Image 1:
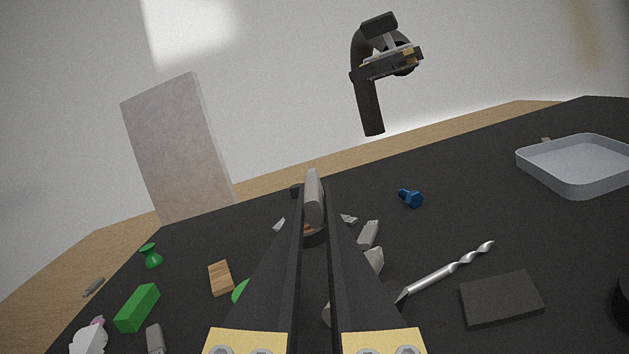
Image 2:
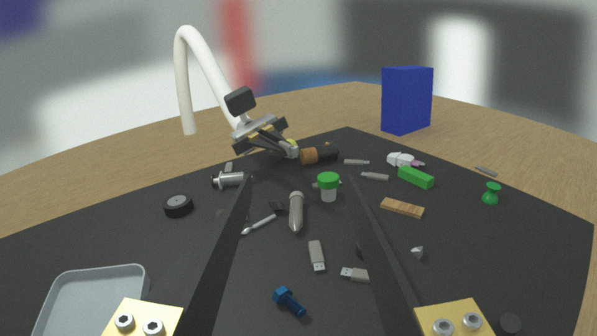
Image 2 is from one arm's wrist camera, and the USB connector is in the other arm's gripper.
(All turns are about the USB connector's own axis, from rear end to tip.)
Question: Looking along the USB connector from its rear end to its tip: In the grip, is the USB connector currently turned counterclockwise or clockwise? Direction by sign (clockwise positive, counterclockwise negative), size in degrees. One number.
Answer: -17
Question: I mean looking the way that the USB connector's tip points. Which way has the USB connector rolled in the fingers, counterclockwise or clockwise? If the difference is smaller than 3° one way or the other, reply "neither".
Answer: Counterclockwise
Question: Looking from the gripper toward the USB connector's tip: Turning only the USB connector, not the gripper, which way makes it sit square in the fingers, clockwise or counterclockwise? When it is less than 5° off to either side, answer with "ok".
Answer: Clockwise
